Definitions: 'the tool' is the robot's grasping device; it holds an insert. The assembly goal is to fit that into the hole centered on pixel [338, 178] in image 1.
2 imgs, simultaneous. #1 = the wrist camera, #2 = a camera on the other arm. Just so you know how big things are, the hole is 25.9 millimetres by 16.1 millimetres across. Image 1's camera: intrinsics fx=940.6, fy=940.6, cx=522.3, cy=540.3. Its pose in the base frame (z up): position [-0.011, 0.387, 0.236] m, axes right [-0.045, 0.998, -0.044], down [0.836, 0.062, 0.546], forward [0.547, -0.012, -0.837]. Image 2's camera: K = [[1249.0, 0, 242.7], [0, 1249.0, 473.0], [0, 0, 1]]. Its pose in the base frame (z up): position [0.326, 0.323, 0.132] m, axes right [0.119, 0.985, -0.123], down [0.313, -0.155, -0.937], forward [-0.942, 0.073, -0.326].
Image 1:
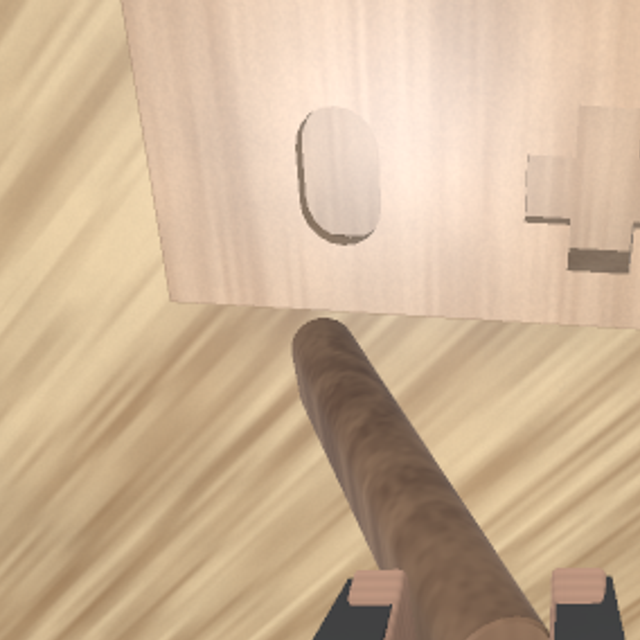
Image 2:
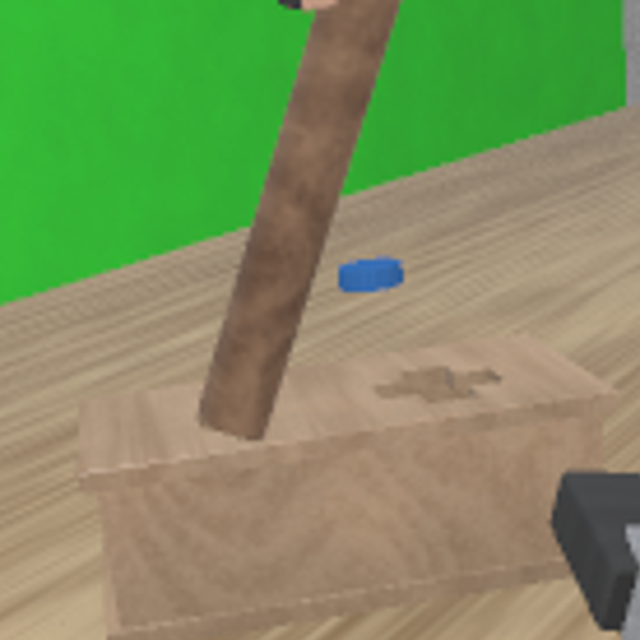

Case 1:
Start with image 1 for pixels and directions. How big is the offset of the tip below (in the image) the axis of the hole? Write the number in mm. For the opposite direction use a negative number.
36.2
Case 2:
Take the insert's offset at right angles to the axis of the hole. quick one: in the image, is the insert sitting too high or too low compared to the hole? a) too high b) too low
b
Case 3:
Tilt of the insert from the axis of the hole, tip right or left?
Left
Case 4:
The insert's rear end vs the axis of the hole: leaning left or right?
Right
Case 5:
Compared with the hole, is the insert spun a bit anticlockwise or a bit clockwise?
anticlockwise
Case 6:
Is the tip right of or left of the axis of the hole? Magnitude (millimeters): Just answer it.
Left, 4.5 mm
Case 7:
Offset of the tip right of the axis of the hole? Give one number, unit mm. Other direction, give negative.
-4.5
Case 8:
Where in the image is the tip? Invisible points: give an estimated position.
(326, 369)
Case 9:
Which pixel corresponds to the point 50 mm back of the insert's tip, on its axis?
(388, 480)
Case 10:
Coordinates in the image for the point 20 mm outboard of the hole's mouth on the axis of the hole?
(315, 203)
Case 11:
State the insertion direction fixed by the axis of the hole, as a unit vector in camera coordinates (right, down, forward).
[0.04, -0.55, 0.84]
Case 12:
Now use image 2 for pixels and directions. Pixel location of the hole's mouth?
(230, 415)
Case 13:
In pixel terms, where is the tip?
(230, 423)
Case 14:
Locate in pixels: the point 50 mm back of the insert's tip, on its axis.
(299, 196)
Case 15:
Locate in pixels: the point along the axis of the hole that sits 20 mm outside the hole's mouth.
(219, 336)
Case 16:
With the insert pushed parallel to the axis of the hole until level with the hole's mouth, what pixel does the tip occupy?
(235, 462)
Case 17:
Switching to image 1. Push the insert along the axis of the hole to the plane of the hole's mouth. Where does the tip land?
(335, 353)
